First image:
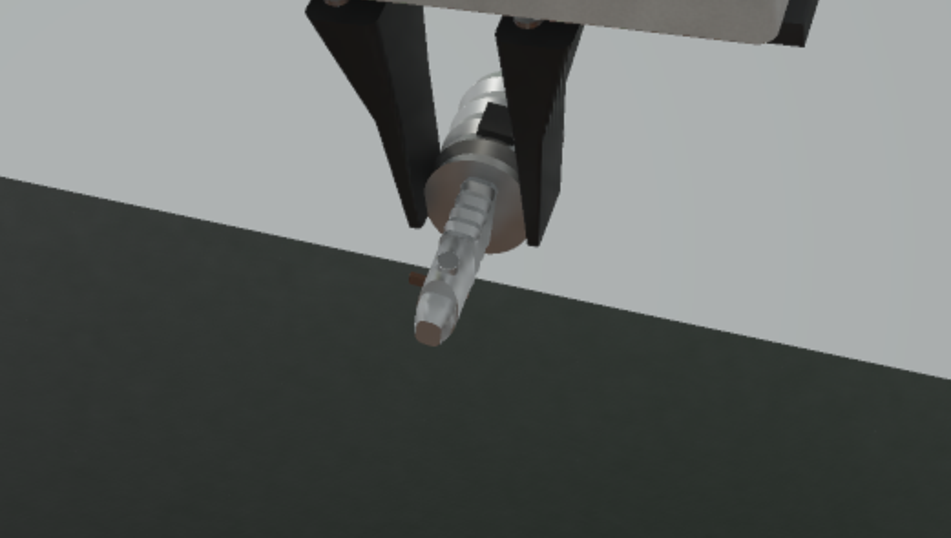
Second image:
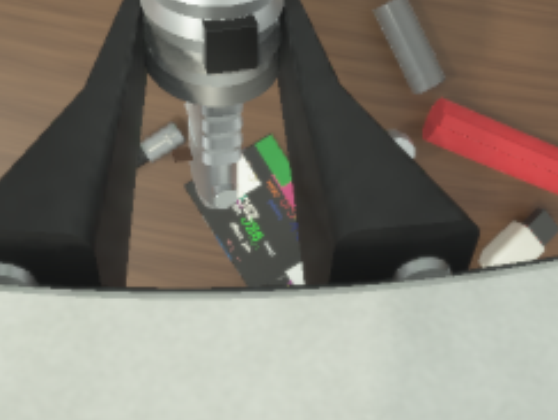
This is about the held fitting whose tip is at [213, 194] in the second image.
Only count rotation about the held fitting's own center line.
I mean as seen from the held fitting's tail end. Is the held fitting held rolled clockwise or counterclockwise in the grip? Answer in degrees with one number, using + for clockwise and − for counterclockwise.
-11
